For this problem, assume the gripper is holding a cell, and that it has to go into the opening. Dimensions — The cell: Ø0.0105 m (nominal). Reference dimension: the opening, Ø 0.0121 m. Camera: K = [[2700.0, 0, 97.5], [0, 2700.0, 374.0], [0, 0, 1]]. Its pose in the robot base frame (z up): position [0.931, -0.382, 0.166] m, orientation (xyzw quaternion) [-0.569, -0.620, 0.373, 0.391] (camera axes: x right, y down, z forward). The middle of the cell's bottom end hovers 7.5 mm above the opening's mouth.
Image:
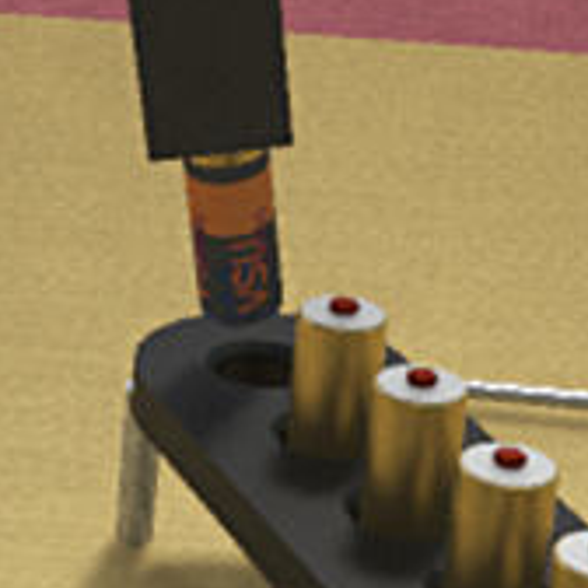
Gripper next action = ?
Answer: Swing the cell's back end 9° right and 12° farther from the camera, pivoting on its tip. Shift the cell 3.2 mm right and 0.7 mm closer to the camera. Then guide it straight in.
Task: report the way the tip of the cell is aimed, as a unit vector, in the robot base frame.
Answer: [-0.21, 0.17, -0.96]
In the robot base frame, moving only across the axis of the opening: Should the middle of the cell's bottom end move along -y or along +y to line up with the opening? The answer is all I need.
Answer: +y
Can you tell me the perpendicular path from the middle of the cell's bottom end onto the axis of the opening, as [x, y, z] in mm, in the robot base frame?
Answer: [0.8, 3.1, 0.0]
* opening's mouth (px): (262, 363)
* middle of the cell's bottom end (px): (242, 304)
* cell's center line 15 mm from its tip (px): (231, 201)
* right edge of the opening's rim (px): (310, 368)
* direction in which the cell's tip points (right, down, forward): [0.12, 0.80, 0.59]
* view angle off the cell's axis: 55°
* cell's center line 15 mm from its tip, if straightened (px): (252, 190)
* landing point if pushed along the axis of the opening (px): (237, 359)
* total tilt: 15°
